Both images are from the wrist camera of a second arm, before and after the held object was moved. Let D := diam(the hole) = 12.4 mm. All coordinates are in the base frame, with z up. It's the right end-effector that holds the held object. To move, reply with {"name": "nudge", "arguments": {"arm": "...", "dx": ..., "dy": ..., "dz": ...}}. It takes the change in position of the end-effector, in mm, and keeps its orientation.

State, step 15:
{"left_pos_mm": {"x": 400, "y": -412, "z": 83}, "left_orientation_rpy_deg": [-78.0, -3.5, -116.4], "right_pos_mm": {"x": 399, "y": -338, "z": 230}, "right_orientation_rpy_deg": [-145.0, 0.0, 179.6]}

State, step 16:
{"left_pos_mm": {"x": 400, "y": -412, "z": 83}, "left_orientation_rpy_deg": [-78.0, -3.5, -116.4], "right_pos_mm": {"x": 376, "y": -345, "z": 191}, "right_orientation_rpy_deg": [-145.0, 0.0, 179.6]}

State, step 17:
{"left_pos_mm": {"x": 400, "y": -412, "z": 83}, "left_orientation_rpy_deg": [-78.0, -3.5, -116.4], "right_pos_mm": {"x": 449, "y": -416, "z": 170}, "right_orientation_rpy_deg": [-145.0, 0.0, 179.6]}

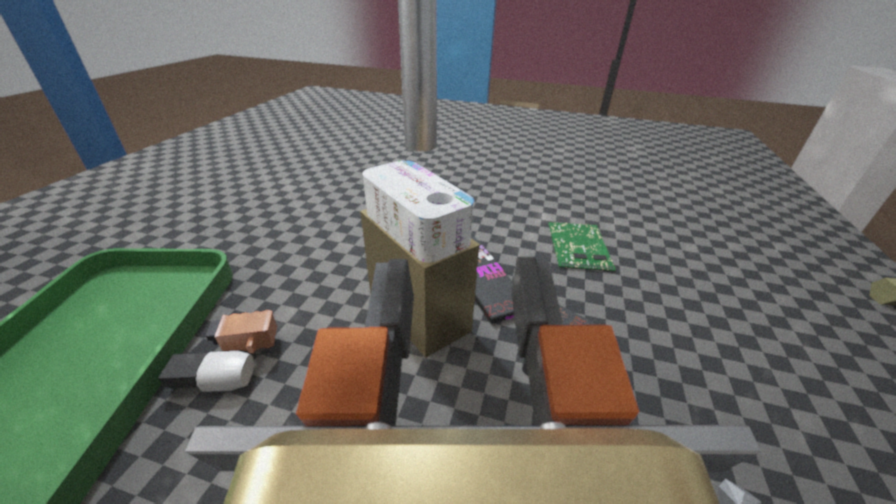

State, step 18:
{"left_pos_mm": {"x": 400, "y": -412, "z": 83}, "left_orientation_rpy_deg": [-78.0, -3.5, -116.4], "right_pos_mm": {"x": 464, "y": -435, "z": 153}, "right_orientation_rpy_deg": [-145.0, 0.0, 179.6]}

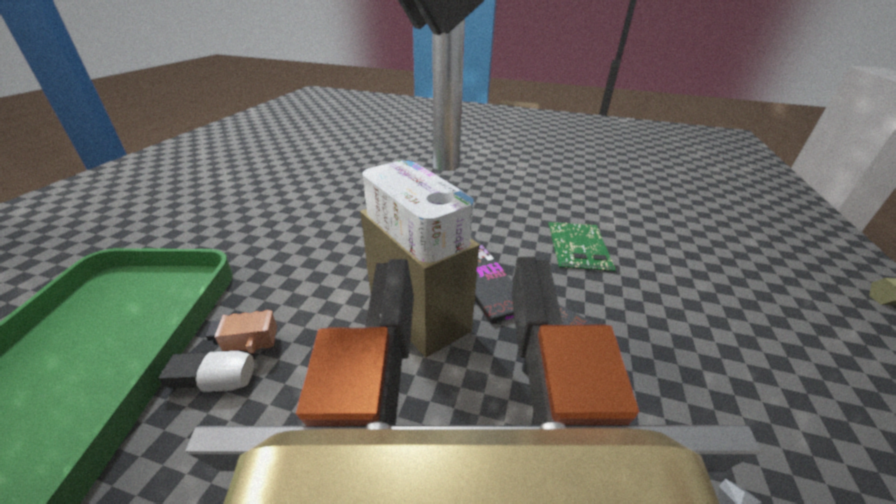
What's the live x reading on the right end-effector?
464 mm

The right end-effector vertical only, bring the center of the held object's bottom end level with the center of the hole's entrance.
{"name": "nudge", "arguments": {"arm": "right", "dx": 0, "dy": 0, "dz": -11}}

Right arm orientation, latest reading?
[-145.0, 0.0, 179.6]
